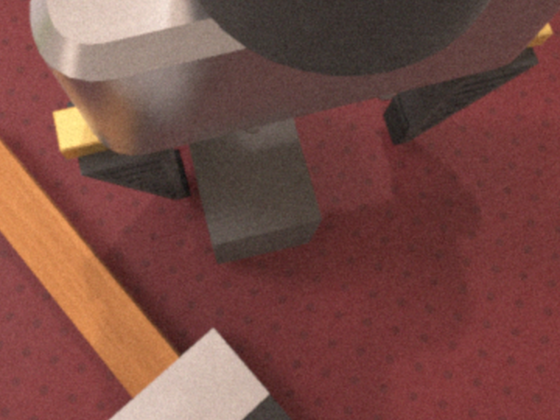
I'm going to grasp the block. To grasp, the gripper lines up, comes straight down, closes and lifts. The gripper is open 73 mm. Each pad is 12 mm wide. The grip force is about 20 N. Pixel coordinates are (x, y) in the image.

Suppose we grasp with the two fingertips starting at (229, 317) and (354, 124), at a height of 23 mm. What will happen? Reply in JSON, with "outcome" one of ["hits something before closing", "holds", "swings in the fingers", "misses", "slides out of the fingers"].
{"outcome": "slides out of the fingers"}
